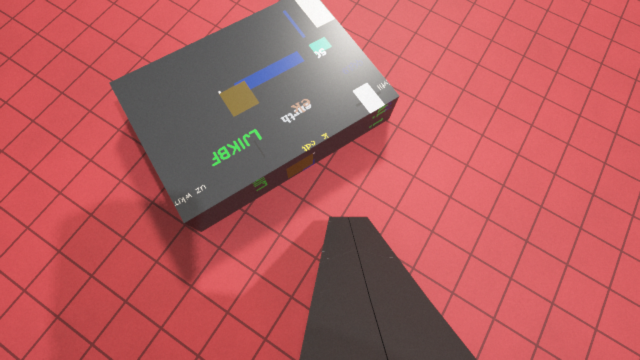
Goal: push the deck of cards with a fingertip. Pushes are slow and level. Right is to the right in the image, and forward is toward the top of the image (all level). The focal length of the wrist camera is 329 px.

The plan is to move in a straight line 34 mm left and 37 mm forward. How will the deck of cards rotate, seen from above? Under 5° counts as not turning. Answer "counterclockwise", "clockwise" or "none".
clockwise
